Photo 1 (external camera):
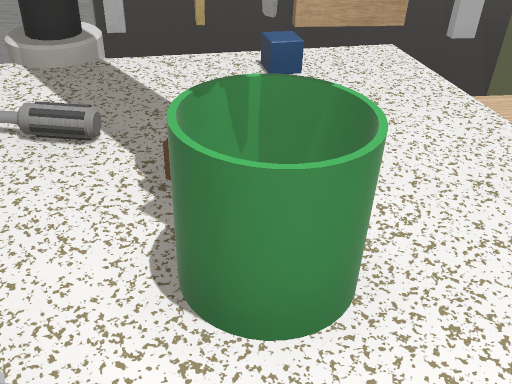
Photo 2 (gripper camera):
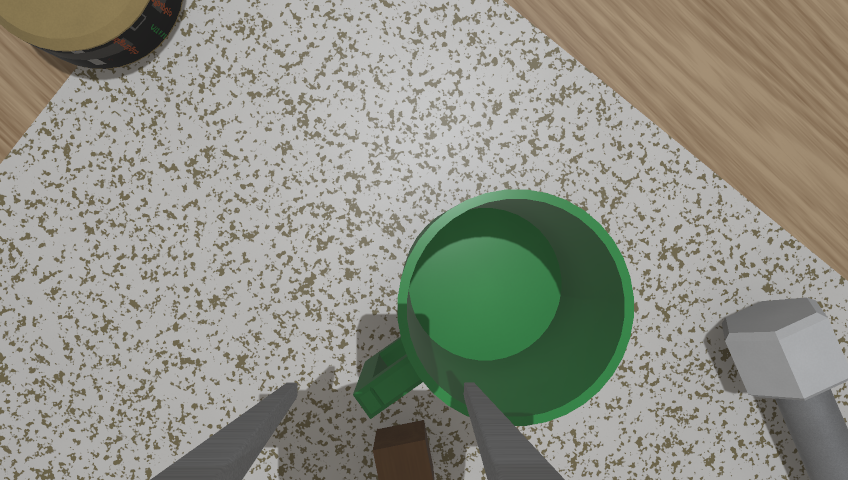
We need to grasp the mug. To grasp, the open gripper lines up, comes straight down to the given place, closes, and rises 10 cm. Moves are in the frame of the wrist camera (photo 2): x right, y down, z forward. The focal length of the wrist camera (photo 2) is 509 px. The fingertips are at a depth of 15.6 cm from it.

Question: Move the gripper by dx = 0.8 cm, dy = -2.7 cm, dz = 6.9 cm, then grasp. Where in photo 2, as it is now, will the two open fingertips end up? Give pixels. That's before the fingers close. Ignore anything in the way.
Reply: (354, 283) and (469, 283)

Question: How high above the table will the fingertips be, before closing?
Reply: 4.5 cm

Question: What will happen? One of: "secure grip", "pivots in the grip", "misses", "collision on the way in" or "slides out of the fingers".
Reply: secure grip

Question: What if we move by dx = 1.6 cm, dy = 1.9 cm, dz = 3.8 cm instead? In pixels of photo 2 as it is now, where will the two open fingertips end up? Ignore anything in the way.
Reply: (363, 410) and (496, 410)

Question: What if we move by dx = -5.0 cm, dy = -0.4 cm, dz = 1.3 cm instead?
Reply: (157, 366) and (311, 366)
